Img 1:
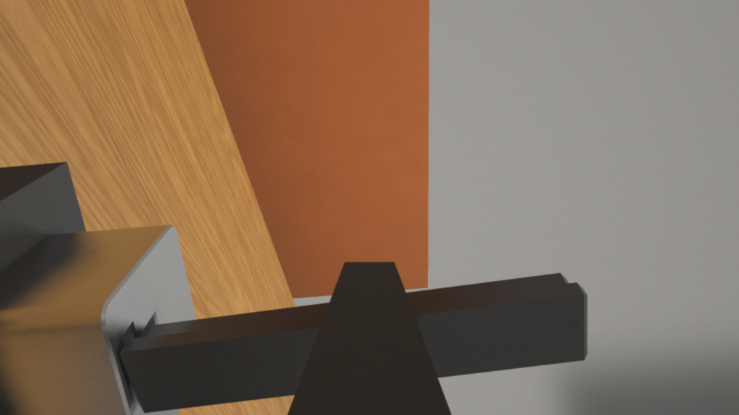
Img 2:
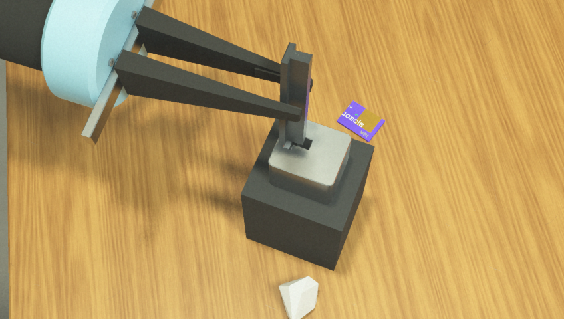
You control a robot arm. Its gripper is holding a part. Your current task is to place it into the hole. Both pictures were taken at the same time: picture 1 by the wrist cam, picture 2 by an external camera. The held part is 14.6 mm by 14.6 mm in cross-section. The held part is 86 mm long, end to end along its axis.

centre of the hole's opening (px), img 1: (146, 348)
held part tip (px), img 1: (141, 359)
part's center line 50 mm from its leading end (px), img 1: (388, 328)
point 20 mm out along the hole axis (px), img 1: (242, 340)
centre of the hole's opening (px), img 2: (299, 140)
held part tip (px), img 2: (293, 138)
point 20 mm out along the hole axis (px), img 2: (299, 125)
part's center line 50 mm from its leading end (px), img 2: (295, 93)
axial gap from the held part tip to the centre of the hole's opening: 1 mm
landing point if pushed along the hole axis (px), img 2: (293, 138)
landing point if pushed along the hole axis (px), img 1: (139, 360)

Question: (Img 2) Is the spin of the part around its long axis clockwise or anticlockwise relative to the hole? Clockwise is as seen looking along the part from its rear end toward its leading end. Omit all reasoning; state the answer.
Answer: anticlockwise

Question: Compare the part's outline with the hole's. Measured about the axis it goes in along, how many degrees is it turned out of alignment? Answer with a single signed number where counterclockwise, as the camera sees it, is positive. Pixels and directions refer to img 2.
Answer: +3 degrees

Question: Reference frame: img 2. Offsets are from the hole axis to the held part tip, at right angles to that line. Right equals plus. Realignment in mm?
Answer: 4 mm

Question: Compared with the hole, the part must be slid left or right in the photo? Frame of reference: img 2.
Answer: Right

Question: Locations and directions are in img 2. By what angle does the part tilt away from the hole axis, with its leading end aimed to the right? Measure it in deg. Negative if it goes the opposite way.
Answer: -1

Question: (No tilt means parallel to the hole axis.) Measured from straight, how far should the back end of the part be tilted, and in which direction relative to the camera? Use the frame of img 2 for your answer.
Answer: 3°, toward the camera

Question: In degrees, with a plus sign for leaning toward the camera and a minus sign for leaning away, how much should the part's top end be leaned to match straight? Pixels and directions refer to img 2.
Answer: +3°

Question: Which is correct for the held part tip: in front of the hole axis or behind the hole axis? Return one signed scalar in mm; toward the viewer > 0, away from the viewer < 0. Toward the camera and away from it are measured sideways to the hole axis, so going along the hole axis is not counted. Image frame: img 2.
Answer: -1

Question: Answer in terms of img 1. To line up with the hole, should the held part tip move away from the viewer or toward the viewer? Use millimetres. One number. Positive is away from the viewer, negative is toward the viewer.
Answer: 4

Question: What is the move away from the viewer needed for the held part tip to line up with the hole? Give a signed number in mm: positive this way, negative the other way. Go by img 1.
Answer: 4

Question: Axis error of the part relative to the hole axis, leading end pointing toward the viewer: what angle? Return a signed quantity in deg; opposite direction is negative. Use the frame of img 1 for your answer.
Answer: -2

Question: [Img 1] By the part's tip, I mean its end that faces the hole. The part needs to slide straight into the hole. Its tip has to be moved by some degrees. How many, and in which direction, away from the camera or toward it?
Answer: 2 degrees, toward the camera.
